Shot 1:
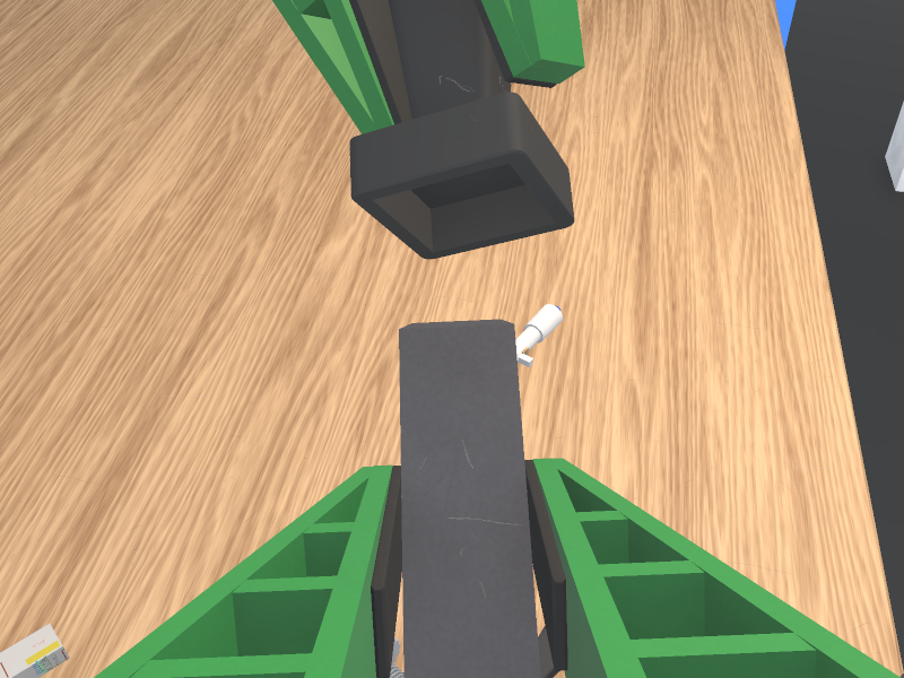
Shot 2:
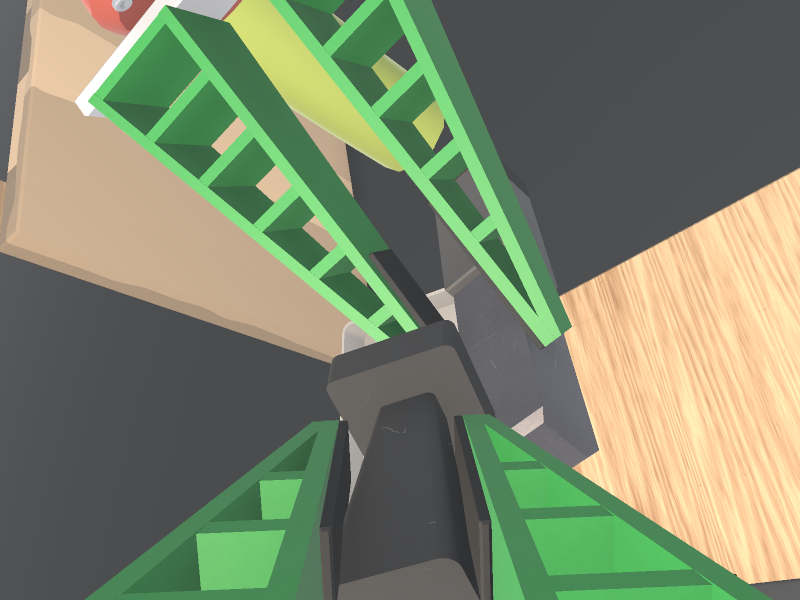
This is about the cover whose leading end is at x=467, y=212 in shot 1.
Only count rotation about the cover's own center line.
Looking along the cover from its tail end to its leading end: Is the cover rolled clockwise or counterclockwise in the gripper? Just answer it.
Counterclockwise

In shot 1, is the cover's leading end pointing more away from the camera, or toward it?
Toward

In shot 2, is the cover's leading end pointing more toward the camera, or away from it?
Away
